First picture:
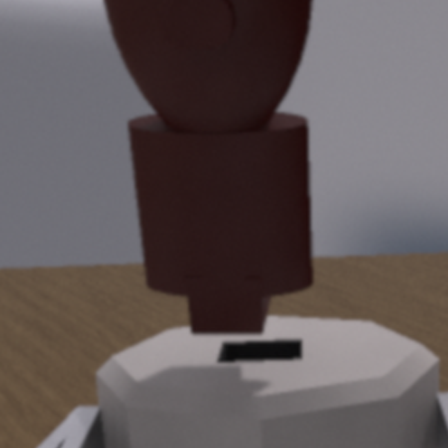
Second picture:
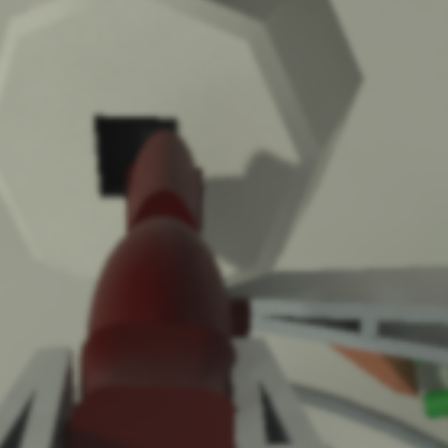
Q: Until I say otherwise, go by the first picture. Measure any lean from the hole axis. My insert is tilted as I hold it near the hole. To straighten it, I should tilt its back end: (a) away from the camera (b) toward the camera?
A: a
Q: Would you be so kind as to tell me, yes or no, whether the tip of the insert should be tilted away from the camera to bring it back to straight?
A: No
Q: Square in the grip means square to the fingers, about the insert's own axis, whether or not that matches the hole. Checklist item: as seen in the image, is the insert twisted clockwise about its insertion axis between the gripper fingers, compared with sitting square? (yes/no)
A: Yes
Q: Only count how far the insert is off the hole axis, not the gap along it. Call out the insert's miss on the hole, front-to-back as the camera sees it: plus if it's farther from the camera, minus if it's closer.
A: -4.9 mm
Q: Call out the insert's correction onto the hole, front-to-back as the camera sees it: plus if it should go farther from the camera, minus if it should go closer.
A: +4.9 mm
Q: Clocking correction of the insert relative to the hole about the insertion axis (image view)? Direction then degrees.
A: CCW 5 deg
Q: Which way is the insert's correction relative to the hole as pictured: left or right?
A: Right
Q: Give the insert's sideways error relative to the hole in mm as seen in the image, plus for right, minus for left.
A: -3.7 mm
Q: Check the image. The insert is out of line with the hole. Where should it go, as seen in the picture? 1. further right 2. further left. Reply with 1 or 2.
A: 1
